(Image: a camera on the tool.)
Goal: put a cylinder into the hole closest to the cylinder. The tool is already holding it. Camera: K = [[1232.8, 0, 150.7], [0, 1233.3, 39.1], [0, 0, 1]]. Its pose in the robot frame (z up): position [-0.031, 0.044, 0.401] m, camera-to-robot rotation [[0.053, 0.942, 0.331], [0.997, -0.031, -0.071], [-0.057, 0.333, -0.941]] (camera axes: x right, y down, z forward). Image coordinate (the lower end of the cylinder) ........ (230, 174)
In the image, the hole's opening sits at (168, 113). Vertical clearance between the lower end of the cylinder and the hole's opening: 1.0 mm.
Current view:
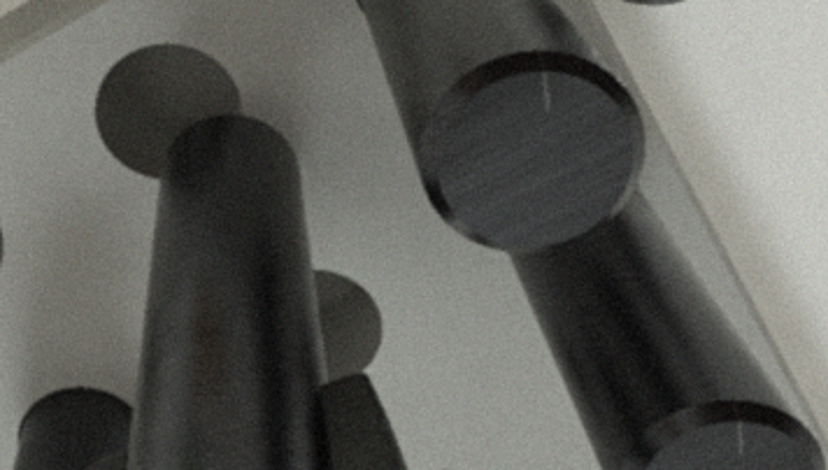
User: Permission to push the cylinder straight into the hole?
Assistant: No. Move the cylinder 10.0 mm left and 9.3 mm to the near side. Then guide it straight in.
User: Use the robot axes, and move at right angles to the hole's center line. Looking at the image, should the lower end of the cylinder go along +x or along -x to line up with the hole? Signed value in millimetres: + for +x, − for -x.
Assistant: -10.1
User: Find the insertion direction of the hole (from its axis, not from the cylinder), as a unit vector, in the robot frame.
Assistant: [0.00, 0.00, -1.00]
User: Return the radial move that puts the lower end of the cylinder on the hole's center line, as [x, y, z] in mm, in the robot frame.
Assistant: [-10.1, -9.2, 0.0]
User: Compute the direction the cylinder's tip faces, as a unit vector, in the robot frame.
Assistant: [0.00, 0.00, -1.00]
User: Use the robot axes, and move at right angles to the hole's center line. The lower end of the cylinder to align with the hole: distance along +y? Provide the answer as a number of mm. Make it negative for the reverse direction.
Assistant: -9.2
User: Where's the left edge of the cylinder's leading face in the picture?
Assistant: (171, 171)
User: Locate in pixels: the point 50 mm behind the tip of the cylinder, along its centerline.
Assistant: (231, 361)
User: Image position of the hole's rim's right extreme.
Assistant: (242, 117)
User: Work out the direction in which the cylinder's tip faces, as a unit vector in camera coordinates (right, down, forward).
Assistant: [0.06, -0.33, 0.94]
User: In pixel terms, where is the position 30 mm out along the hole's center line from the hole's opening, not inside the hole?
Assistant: (158, 202)
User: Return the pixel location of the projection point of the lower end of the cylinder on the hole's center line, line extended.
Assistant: (168, 115)
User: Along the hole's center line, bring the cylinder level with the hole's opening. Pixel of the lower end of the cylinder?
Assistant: (230, 171)
